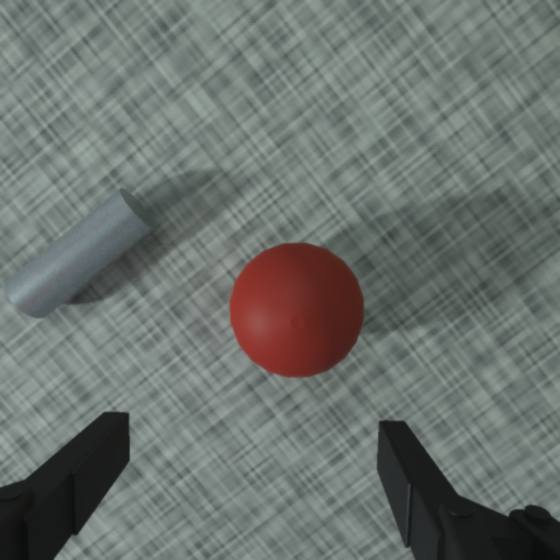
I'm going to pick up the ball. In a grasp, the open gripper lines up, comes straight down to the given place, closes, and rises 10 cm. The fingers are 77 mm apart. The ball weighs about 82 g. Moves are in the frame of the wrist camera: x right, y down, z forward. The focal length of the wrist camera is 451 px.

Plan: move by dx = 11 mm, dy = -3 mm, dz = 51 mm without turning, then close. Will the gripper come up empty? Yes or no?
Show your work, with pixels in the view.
Open fingertips: [196, 386] and [378, 392]
Their height above the table: 59 mm
Way in: clear.
Between the pads: nothing. They close 5 mm short of it.
Answer: Yes

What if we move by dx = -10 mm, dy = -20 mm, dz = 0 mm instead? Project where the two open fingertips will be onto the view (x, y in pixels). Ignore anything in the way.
[96, 372] and [343, 380]

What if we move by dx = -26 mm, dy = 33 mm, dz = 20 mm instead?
[75, 511] and [291, 519]
